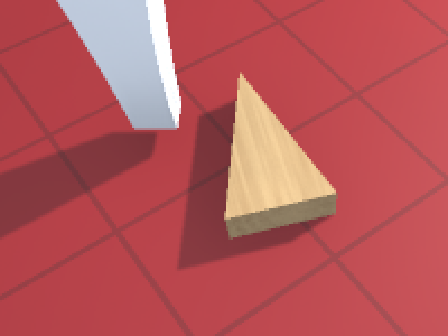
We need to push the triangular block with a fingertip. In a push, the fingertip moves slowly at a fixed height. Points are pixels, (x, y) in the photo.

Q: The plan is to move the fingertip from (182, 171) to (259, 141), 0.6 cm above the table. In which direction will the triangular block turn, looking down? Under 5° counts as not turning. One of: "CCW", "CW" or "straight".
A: CW

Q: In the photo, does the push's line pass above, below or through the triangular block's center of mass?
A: Above it

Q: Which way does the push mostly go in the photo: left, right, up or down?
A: right
